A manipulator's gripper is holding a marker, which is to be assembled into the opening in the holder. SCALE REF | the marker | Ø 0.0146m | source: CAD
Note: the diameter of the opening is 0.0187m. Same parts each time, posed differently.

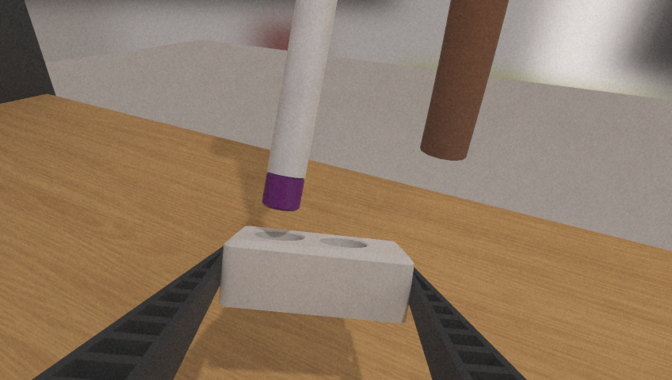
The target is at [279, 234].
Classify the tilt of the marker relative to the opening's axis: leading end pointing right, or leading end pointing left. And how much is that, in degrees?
4 degrees left
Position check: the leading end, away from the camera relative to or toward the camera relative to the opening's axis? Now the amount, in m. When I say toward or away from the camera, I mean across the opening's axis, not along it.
0.0001 m toward
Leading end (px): [280, 207]
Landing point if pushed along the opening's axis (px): [277, 234]

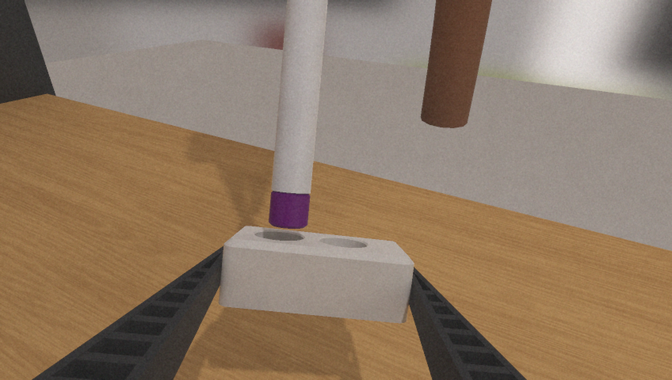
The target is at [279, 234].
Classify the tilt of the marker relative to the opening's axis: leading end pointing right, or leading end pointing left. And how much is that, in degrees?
1 degree right
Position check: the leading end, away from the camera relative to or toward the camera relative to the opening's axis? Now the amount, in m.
0.0047 m toward
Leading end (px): [288, 225]
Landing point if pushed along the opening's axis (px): [286, 238]

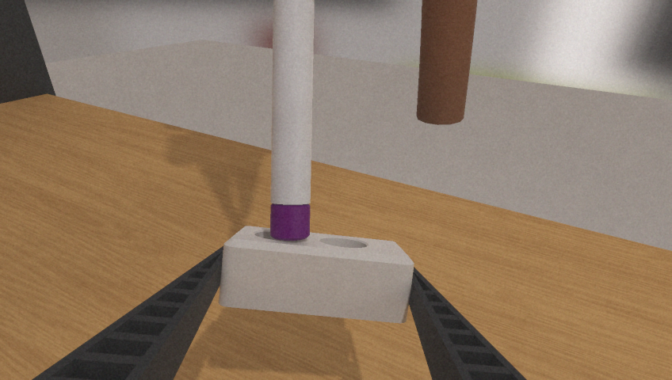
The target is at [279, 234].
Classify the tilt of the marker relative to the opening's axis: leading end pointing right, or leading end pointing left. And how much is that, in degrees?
5 degrees right
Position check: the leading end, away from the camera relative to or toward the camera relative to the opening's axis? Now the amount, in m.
0.0063 m toward
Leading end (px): [290, 237]
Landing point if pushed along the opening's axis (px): [289, 239]

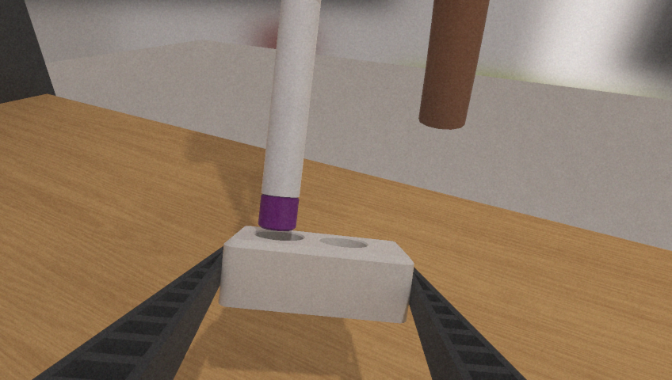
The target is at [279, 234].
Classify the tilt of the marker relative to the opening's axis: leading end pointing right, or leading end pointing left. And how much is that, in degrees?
0 degrees
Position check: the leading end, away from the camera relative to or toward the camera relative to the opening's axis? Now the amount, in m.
0.0001 m toward
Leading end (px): [276, 227]
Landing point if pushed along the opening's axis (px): [276, 234]

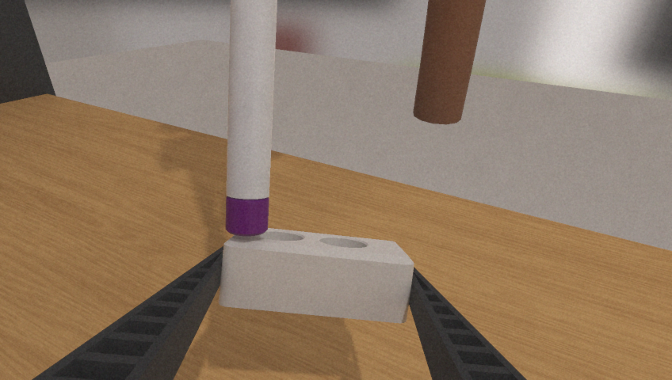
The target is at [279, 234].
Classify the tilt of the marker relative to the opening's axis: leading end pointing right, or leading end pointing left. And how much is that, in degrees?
3 degrees right
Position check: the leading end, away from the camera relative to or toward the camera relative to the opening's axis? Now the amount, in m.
0.0109 m toward
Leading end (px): [246, 231]
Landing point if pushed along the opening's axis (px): [246, 238]

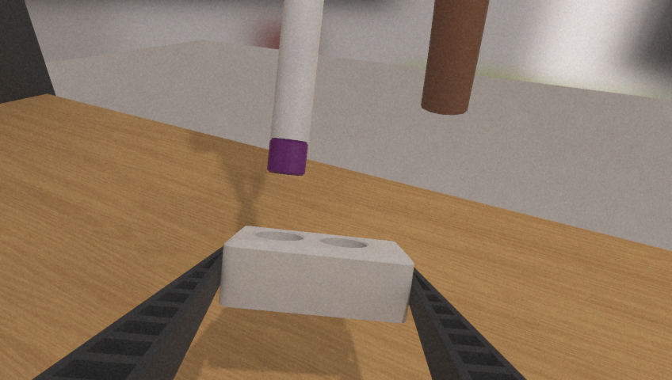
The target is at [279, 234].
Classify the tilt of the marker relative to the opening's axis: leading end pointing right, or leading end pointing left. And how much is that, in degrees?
0 degrees
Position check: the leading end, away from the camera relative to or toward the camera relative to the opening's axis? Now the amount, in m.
0.0000 m
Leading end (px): [285, 174]
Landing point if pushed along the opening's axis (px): [279, 234]

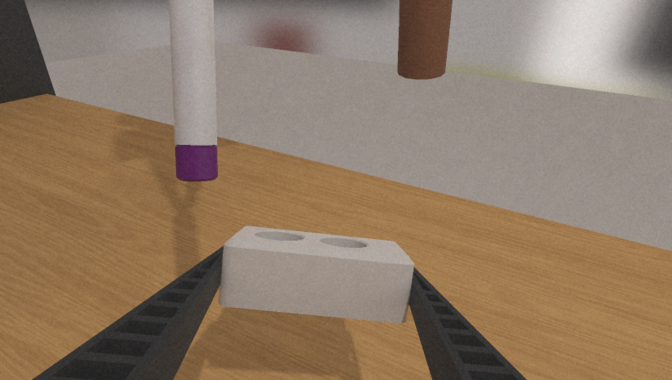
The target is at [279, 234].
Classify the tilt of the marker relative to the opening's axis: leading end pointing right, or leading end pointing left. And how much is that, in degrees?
6 degrees right
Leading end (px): [197, 179]
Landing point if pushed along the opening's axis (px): [193, 227]

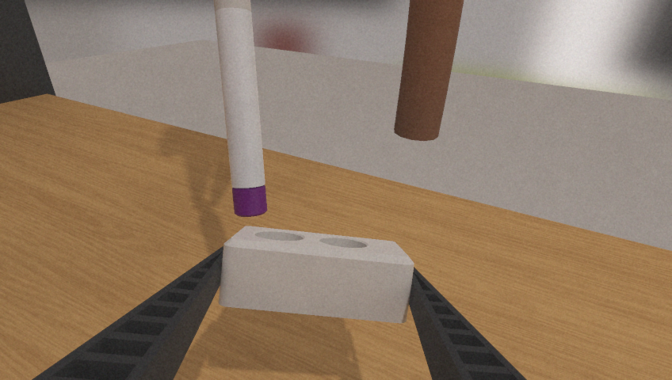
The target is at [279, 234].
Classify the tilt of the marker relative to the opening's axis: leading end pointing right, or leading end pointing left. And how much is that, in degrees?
10 degrees right
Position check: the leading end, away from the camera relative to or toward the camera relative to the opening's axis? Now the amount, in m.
0.0269 m away
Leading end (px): [251, 213]
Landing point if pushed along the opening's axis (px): [250, 220]
